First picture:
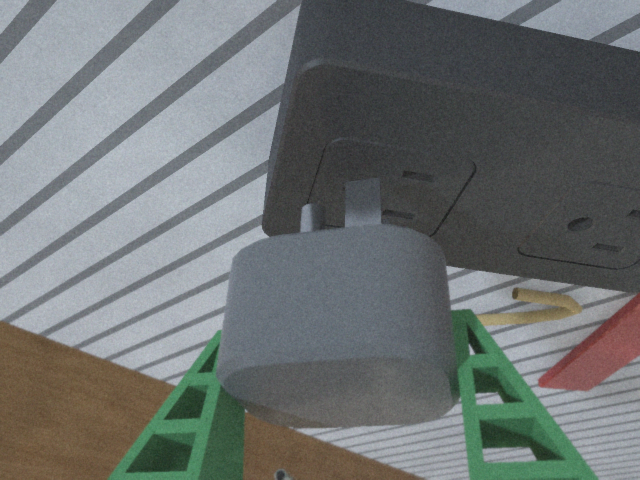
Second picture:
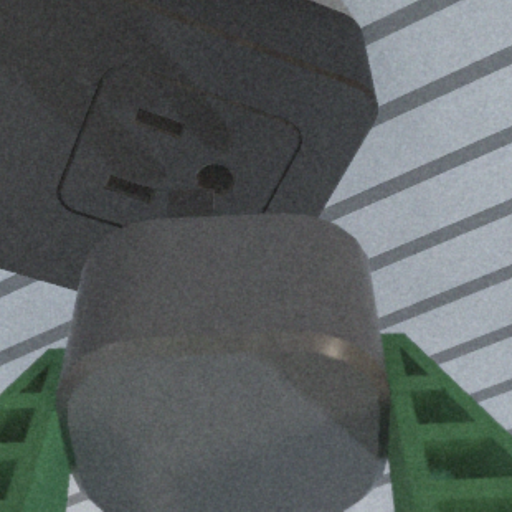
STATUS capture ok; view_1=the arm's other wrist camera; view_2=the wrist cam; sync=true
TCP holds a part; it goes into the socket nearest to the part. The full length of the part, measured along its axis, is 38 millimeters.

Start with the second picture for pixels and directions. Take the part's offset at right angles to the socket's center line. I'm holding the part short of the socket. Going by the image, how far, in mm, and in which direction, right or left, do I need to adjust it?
8.3 mm, left
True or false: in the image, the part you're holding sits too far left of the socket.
False
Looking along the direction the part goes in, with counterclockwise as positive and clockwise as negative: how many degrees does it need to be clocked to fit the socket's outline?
-26°
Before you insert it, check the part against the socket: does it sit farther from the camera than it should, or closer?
Farther
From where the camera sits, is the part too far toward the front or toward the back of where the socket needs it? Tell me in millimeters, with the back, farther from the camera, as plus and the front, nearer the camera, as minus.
+5.0 mm
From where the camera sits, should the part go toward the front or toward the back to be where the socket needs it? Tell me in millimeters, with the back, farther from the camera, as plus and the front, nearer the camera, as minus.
-5.0 mm
